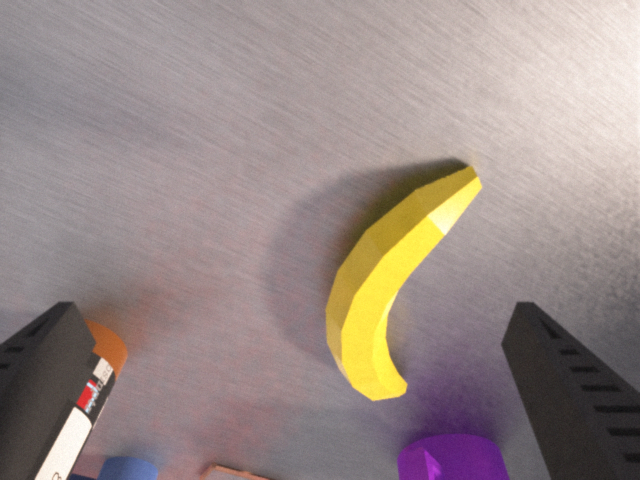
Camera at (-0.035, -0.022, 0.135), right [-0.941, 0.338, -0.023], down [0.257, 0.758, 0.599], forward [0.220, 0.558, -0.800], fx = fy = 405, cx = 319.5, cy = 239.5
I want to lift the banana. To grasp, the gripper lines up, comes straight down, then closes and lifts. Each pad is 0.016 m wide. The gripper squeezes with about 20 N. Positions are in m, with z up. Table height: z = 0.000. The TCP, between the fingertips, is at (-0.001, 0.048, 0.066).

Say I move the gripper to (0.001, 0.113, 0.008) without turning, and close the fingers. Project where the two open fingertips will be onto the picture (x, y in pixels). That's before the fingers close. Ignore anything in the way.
(238, 317) and (472, 318)

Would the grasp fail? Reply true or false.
false

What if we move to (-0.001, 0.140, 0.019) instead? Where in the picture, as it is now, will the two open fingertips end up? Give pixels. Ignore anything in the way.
(261, 371) and (488, 372)

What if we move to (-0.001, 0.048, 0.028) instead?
(141, 235) and (467, 234)

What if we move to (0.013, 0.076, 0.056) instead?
(122, 362) and (458, 364)
